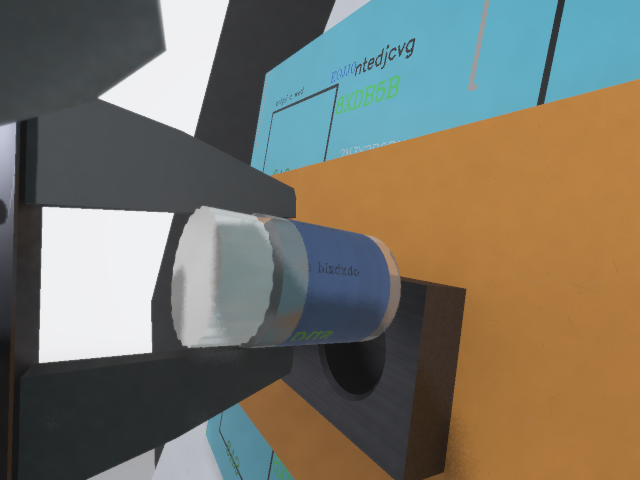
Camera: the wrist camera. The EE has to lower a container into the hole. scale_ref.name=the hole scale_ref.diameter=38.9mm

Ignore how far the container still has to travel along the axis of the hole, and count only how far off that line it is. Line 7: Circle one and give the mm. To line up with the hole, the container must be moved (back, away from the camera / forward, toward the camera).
Back, away from the camera, 22.8 mm
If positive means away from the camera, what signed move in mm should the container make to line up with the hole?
+22.8 mm
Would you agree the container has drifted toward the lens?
Yes
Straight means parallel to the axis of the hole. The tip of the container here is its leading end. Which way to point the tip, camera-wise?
Toward the camera.
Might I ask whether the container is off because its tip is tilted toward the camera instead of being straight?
No
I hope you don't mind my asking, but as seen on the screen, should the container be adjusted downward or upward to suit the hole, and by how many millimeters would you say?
Downward, 19.0 mm
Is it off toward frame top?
Yes
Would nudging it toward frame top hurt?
Yes
